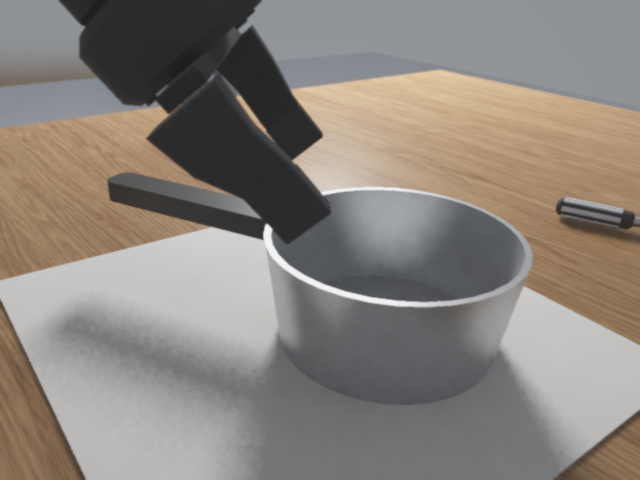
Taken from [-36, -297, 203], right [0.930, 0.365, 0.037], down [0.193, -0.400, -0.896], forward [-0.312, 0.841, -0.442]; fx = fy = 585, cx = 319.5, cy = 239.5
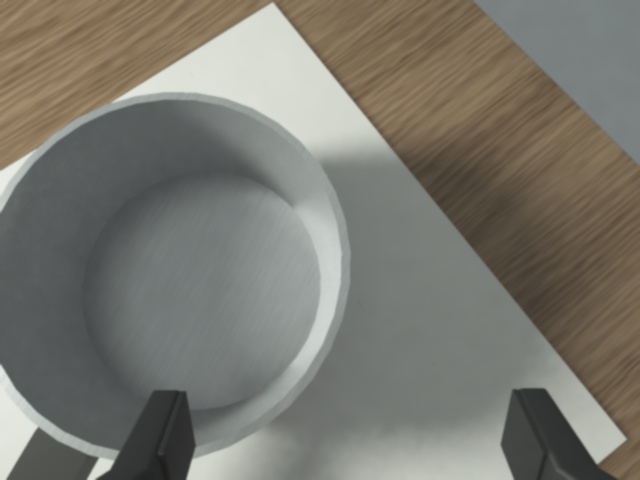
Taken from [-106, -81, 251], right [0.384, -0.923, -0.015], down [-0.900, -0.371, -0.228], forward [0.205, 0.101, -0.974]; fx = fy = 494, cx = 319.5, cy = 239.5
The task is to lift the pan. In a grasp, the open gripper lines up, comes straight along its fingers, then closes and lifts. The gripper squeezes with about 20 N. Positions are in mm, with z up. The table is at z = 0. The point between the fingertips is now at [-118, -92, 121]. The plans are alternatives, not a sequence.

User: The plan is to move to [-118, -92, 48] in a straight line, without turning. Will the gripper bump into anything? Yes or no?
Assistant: Yes

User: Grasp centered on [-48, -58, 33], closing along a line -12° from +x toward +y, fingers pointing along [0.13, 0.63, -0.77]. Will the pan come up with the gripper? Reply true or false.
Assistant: false
